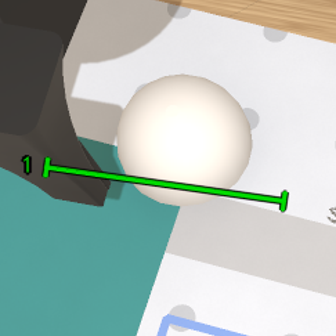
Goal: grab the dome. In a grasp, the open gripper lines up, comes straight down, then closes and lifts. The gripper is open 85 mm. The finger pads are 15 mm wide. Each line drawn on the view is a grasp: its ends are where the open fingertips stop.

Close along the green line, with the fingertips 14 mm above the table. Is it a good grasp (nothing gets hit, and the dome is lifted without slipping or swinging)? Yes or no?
No
